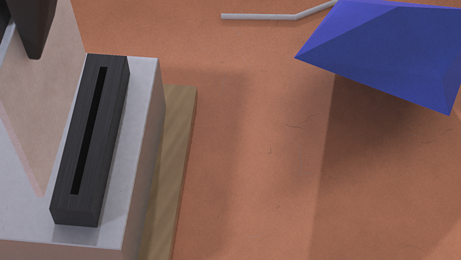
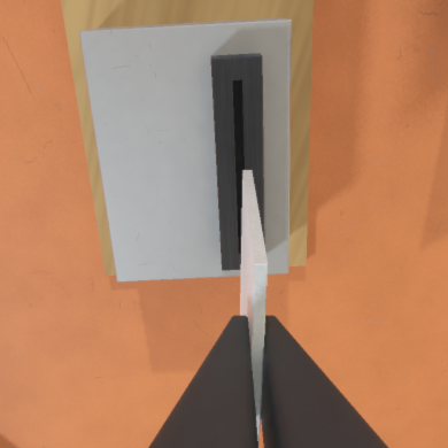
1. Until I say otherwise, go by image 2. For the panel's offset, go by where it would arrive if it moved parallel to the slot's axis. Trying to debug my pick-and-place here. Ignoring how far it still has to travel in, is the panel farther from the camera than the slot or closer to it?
Farther
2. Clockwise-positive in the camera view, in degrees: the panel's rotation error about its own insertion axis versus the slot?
3°
